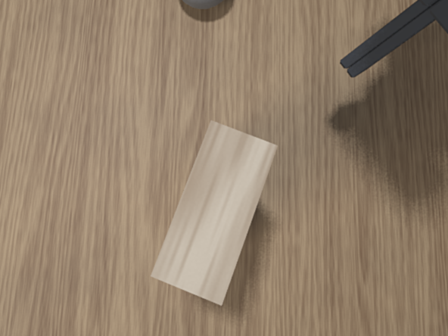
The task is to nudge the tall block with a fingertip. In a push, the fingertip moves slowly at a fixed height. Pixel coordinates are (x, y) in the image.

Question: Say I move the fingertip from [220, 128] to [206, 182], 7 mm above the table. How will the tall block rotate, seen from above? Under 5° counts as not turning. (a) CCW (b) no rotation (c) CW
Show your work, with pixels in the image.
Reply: In the image, it goes mostly down.
The center of mass is at [205, 209]. Projected to the push's height, it's at [200, 209].
The push's line passes through the center of mass.
Pushing down, through the center of mass, slides it with almost no turn.
Answer: b
